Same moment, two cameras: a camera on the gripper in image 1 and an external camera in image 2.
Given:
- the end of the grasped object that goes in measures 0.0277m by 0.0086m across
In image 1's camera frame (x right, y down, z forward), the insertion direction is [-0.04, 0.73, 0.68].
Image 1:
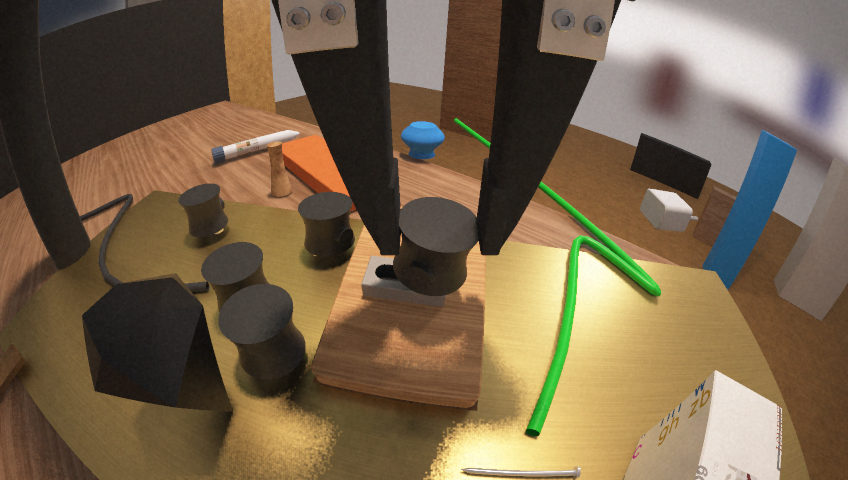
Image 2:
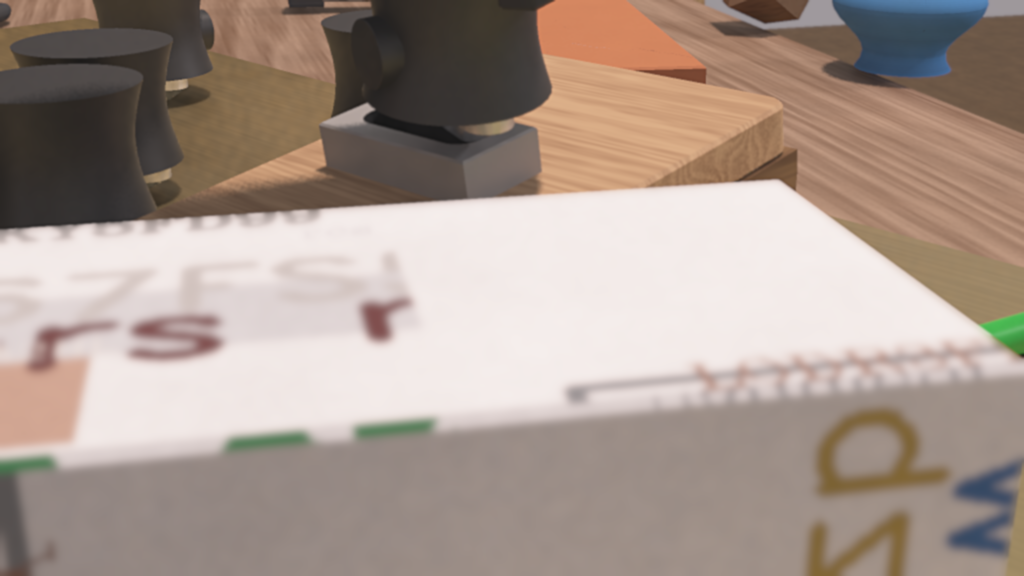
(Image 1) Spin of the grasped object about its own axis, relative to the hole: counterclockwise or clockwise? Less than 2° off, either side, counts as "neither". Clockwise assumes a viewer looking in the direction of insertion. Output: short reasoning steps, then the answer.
Across its leading end, its midline runs from [415, 272] to [440, 282]
Matched to the hole, that would run from [414, 274] to [441, 280]
So it's rolled about 15° clockwise
Final answer: clockwise
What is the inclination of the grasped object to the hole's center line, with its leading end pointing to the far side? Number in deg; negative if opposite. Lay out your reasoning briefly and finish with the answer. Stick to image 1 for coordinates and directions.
Leading end at [427, 277]
30 mm back along its center line: [439, 225]
If it were straight, that would be at [431, 226]
The difference has a component of 1.0 px to the far side
At about 1.82 px/mm, that's 1.0 / 1.82 = 0.5 mm
Its tail end leans asin(0.5 / 30) = 1° that way, so its leading end points to the near side
Final answer: -1
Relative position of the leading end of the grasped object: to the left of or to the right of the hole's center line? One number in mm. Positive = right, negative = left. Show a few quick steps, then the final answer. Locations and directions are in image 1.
Leading end at [427, 277], hole at [406, 274]
Gap along the axis ≈ 1.4 mm
Pushed straight in, it lands at [427, 279]
Its miss has a component of 21.8 px right
Scale that way ≈ 2.28 px/mm
Offset = 21.8 / 2.28 = 9.6 mm
Final answer: 9.6
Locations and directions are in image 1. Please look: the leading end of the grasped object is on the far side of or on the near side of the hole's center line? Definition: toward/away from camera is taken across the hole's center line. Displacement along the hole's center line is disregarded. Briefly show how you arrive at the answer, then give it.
Image 1: leading end at [427, 277], hole at [406, 274]
Image 2: leading end at [458, 128], hole at [424, 124]
Let g be the gap along the axis, d the offset away from image 1's camera, and s the offset to the right in image 1
s ≈ 9.6 mm
In image 1 it looks -1.3 mm out along the axis: 0.63 g + 0.77 d - 0.04 s = -1.3
In image 2 it looks -1.5 mm out along the axis: 0.94 g + 0.26 d - 0.23 s = -1.5
Solving: g = 1.4 mm, d = -2.3 mm
Final answer: near side
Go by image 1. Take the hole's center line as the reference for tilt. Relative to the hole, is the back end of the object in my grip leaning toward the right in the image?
Yes
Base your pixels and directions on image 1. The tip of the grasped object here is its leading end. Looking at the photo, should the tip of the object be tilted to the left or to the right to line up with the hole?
To the right.
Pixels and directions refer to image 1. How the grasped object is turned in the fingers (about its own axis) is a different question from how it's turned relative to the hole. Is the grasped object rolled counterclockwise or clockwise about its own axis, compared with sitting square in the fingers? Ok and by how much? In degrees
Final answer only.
23° clockwise
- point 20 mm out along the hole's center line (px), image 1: [405, 242]
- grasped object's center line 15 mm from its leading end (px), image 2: [455, 42]
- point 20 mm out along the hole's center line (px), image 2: [408, 10]
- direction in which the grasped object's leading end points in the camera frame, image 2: [0.01, 0.86, 0.51]
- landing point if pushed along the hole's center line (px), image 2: [459, 136]
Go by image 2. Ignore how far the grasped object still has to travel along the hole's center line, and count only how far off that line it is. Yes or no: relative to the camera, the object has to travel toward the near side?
No
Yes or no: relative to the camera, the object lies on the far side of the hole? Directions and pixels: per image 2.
No
